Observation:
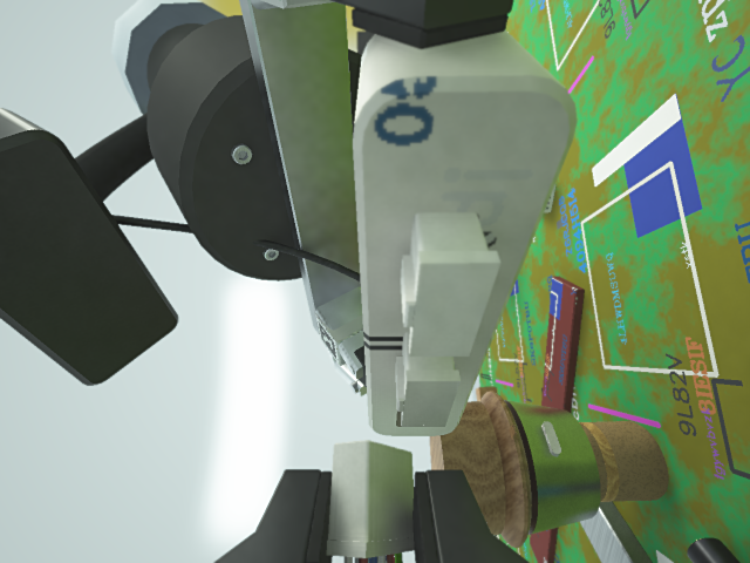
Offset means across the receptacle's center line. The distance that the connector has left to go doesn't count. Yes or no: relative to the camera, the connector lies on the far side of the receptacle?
No
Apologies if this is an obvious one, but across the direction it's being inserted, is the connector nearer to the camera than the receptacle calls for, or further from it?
nearer
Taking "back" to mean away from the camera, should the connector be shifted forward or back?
back
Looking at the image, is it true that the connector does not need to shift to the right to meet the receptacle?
No
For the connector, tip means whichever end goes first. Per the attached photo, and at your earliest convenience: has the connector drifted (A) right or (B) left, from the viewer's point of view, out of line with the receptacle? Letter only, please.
B
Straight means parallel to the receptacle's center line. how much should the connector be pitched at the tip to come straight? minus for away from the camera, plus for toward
-10°
